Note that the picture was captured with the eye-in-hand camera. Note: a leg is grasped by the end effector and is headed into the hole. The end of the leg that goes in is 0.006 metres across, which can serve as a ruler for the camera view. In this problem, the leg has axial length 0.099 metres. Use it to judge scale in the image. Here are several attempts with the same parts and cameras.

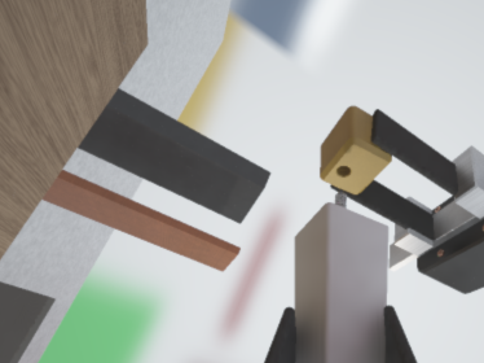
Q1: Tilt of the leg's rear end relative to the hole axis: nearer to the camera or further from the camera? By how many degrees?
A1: 0.0°
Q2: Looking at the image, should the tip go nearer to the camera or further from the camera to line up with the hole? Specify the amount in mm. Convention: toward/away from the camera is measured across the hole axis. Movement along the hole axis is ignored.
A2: Nearer, 1.1 mm
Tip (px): (340, 195)

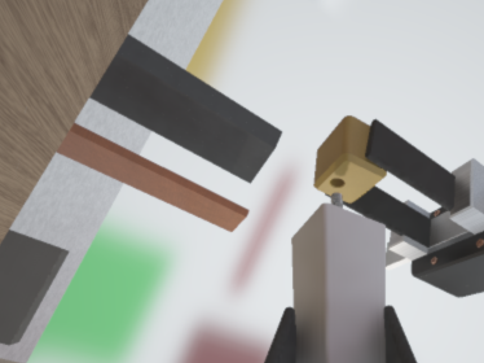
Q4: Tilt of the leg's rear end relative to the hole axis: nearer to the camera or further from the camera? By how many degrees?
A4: Nearer, 7.0°
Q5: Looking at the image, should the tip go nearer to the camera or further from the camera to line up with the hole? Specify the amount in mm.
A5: Further, 0.1 mm
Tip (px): (336, 196)

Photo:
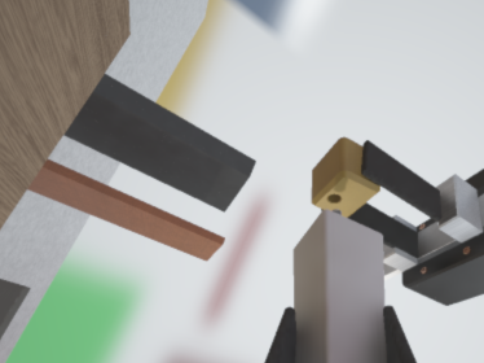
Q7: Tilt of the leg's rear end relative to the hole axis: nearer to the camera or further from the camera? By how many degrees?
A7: Nearer, 12.6°
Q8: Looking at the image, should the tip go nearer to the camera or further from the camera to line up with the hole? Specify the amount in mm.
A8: Nearer, 1.0 mm
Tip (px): (336, 212)

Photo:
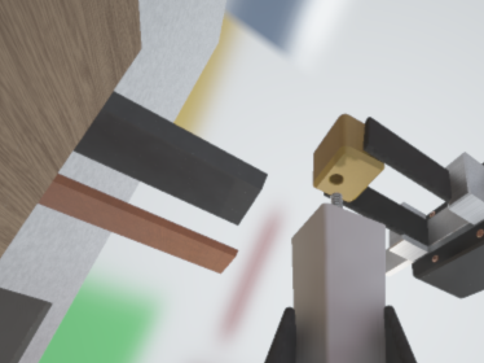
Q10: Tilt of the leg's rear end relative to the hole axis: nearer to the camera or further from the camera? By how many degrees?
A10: 0.0°
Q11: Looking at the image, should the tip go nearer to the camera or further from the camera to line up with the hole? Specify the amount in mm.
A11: 0.0 mm
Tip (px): (336, 196)

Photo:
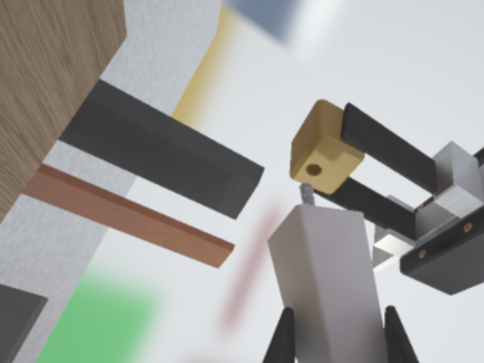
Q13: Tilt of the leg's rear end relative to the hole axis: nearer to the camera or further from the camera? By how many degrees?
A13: Further, 6.5°
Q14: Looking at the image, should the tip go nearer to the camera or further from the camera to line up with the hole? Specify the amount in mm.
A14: Further, 0.5 mm
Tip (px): (305, 186)

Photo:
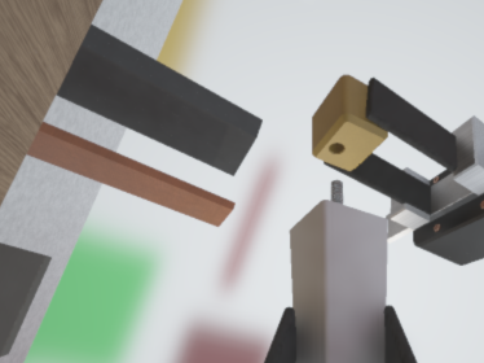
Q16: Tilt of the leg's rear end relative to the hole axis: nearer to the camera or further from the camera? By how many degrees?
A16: Nearer, 0.1°
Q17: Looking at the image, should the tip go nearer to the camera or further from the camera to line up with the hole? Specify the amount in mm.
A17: Further, 0.1 mm
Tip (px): (336, 183)

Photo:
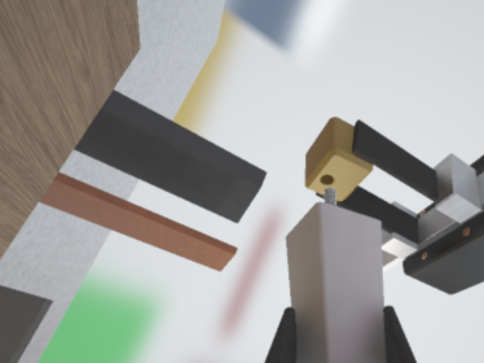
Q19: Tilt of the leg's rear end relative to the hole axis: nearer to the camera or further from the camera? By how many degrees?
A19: Further, 2.9°
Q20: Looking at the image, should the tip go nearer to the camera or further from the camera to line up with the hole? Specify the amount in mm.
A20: Further, 9.5 mm
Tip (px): (329, 191)

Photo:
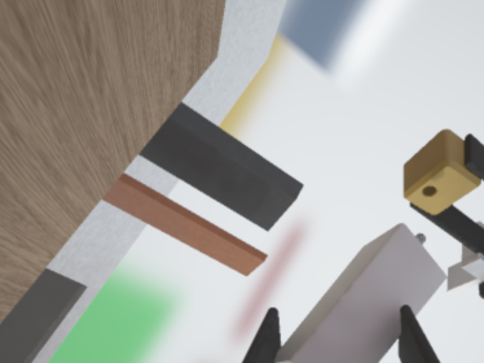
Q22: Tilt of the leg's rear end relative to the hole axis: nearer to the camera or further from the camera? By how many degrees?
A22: Nearer, 19.5°
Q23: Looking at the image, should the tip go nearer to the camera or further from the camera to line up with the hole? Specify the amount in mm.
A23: Nearer, 11.0 mm
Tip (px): (421, 237)
